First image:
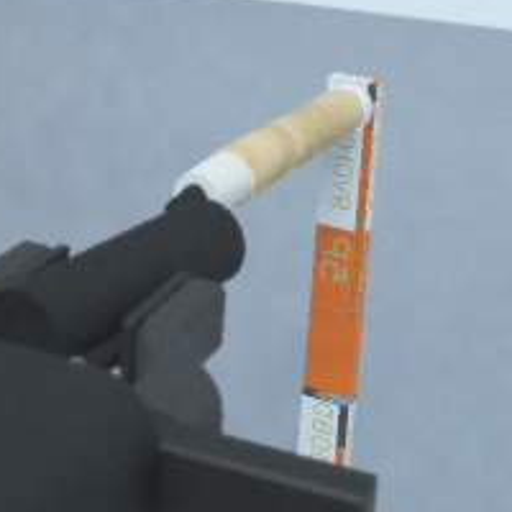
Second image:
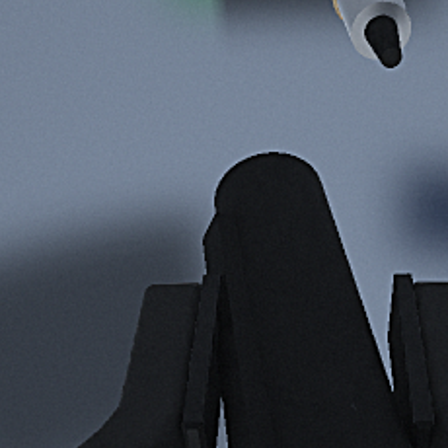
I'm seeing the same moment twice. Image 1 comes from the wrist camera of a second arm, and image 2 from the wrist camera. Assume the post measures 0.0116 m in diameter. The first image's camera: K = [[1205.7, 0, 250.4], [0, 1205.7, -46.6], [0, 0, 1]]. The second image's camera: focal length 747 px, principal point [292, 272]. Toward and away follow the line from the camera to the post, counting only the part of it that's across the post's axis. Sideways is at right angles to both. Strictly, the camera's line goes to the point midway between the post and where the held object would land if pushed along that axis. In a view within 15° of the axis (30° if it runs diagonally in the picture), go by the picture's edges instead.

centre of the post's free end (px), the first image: [171, 210]
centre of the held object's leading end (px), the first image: [208, 240]
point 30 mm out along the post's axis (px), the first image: [91, 257]
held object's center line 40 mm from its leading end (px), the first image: [63, 318]
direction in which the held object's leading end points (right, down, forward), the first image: [0.51, -0.08, 0.86]
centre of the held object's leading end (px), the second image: [268, 197]
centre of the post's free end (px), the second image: [391, 58]
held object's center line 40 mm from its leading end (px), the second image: [325, 428]
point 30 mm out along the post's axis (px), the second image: [430, 161]
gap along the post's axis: 26.3 mm
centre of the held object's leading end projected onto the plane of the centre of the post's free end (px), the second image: [260, 104]
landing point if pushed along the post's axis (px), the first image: [270, 199]
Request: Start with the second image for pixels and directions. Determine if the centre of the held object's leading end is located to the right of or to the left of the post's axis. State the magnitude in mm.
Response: left, 22.5 mm
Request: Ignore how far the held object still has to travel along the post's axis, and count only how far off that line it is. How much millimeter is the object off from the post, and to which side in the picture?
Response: 22.5 mm to the left
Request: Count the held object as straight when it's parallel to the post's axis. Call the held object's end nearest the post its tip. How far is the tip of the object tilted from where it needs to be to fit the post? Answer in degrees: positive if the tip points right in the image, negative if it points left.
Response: -5°
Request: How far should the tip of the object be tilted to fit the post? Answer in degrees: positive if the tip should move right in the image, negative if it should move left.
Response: +5°
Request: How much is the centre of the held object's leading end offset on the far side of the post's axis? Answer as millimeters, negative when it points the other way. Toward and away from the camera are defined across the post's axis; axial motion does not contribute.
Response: 2.3
